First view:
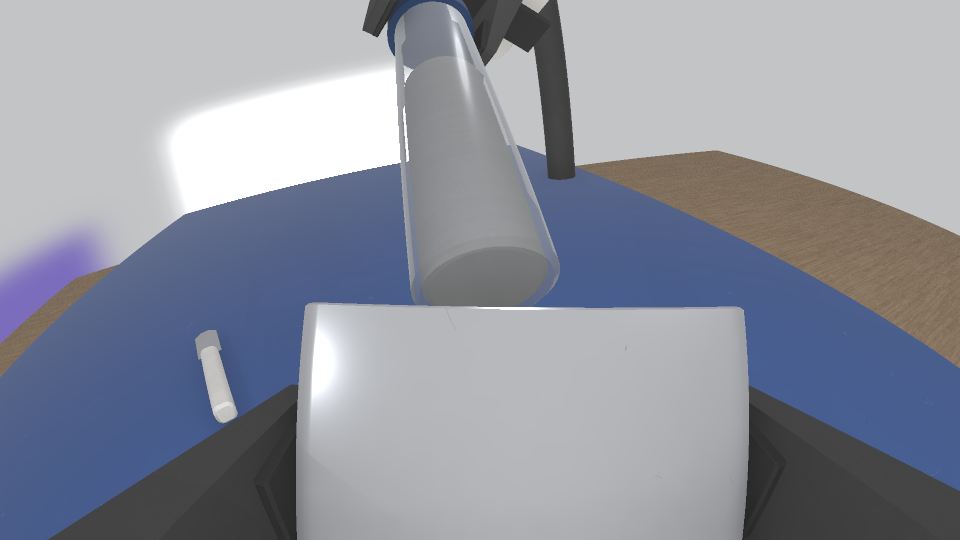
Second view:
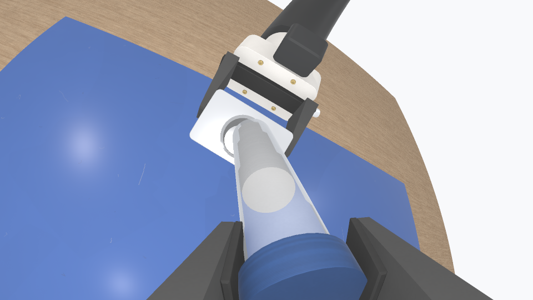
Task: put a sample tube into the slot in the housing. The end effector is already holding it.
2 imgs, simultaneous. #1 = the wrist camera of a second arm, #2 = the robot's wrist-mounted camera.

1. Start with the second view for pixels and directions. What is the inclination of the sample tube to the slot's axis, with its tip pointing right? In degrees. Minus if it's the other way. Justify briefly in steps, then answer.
Tip at (252, 137)
50 mm back along its center line: (263, 172)
If it were straight, that would be at (262, 131)
The difference has a component of 1.3 px right
At about 2.1 px/mm, that's 1.3 / 2.1 = 0.6 mm
Its back end leans asin(0.6 / 50) = 1° that way, so its tip points left
So: -1

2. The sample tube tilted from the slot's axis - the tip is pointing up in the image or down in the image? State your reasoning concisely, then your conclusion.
Tip at (252, 137)
50 mm back along its center line: (263, 172)
If it were straight, that would be at (262, 131)
The difference has a component of 40.5 px down in the image
At about 2.12 px/mm, that's 40.5 / 2.12 = 19.1 mm
Its back end leans asin(19.1 / 50) = 22° that way, so its tip points up in the image
So: up

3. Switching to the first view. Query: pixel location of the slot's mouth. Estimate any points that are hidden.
(517, 329)

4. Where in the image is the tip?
(487, 290)

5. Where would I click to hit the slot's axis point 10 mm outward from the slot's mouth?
(517, 275)

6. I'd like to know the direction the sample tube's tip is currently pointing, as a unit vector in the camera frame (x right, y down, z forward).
[0.17, 0.80, -0.57]

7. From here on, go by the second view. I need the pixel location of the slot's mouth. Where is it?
(242, 137)

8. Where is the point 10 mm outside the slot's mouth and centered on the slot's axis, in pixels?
(243, 136)

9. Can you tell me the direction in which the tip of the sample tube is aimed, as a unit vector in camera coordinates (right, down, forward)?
[-0.16, -0.38, 0.91]

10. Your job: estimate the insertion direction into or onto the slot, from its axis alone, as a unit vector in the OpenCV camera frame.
[-0.16, 0.00, 0.99]

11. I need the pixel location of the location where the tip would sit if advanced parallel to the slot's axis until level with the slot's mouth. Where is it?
(251, 137)

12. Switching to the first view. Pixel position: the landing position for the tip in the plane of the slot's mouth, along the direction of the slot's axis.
(487, 327)

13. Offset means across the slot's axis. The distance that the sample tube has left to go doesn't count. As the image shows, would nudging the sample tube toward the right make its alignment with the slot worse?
No

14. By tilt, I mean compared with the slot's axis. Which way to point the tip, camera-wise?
Away from the camera.

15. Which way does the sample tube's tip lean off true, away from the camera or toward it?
Toward
